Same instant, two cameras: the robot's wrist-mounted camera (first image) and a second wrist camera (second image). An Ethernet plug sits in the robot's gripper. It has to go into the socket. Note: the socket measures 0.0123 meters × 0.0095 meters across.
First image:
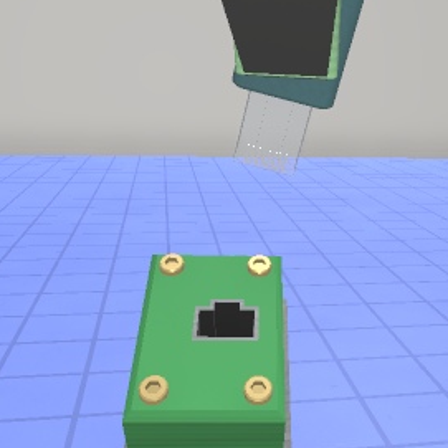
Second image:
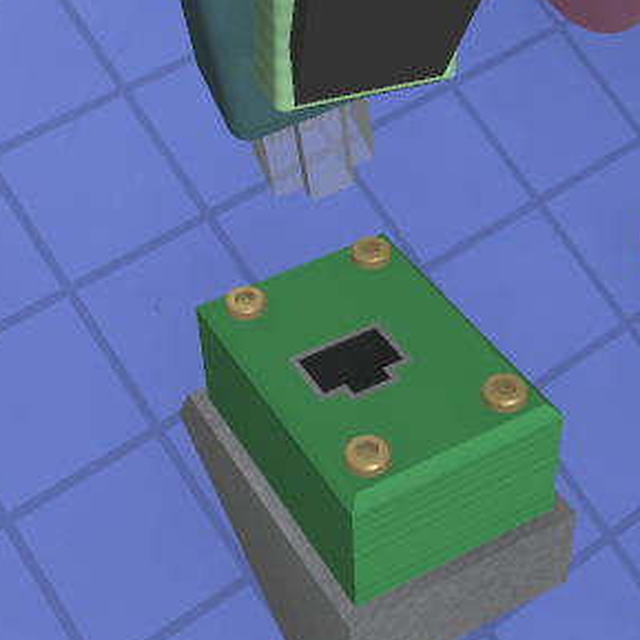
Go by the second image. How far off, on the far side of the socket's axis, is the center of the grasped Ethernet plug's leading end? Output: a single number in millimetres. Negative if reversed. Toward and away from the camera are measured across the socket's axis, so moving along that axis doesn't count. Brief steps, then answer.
The second image: tip at (313, 157), socket at (350, 359)
The first image: tip at (264, 162), socket at (226, 323)
Let g be the gap along the axis, d the offset away from the second image's camera, and s the offset to the right in the second image
s ≈ -3.3 mm
In the second image it looks 22.2 mm out along the axis: 0.72 g + 0.7 d + 0.01 s = 22.2
In the first image it looks 29.4 mm out along the axis: 0.61 g - 0.67 d + 0.41 s = 29.4
Solving: g = 40.1 mm, d = -9.4 mm
So: -9.4

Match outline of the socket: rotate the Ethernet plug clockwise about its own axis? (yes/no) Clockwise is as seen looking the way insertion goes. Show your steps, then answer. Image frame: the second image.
Across its tip, its midline runs from (264, 177) to (362, 137)
Matched to the socket, that would run from (267, 182) to (358, 132)
So it's rolled about 8° clockwise
So: No

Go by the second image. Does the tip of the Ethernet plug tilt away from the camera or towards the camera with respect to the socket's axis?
Away

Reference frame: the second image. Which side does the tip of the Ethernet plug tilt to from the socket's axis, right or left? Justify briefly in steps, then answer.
Tip at (313, 157)
10 mm back along its center line: (304, 100)
If it were straight, that would be at (309, 78)
The difference has a component of 5.7 px left
At about 9.66 px/mm, that's 5.7 / 9.66 = 0.6 mm
Its back end leans asin(0.6 / 10) = 3° that way, so its tip points right
So: Right
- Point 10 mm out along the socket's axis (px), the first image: (225, 293)
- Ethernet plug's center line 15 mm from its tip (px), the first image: (283, 89)
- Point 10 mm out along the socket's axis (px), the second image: (348, 304)
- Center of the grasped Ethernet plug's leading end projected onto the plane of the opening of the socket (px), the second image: (327, 411)
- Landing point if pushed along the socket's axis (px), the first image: (259, 300)
